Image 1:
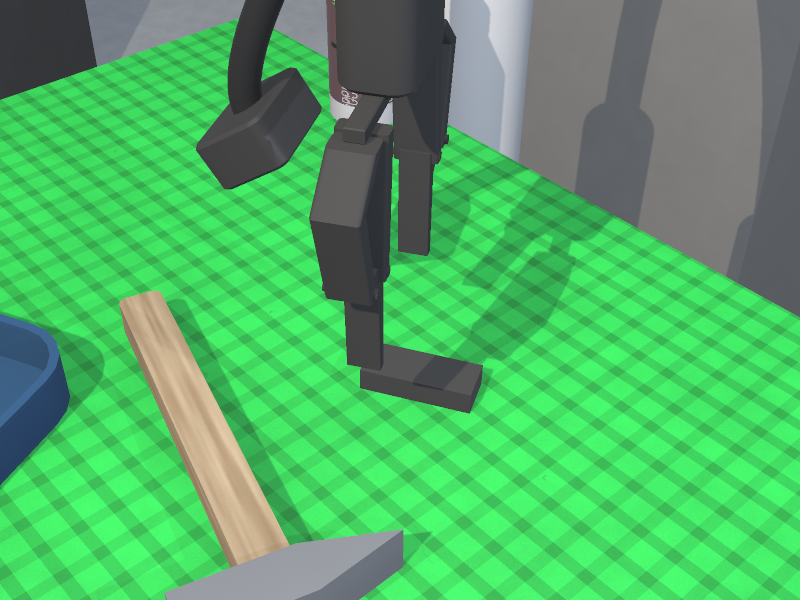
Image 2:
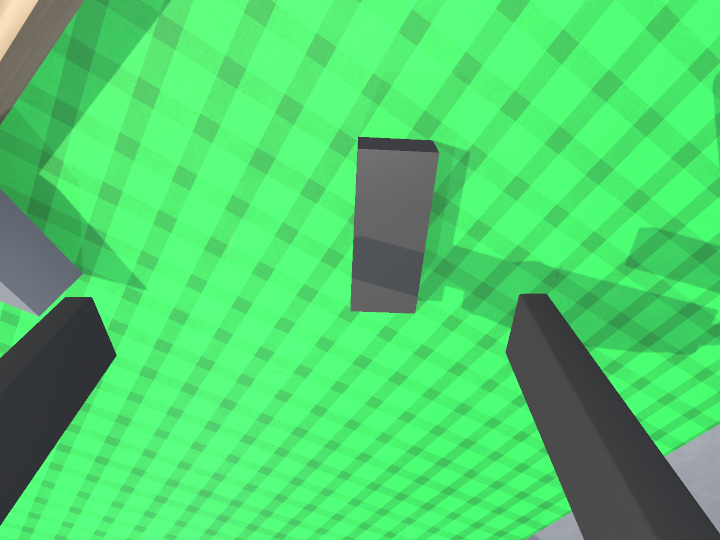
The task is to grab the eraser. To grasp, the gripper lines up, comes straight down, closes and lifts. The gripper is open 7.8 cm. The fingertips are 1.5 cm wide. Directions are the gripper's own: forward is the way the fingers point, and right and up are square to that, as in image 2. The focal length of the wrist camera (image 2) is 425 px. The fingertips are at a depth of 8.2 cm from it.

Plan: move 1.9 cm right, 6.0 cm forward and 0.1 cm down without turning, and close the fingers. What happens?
It's held firmly, and lifts cleanly.

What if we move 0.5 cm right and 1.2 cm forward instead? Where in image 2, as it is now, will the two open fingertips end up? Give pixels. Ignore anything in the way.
(157, 291) and (517, 288)

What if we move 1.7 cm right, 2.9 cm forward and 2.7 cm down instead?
(246, 335) and (521, 333)
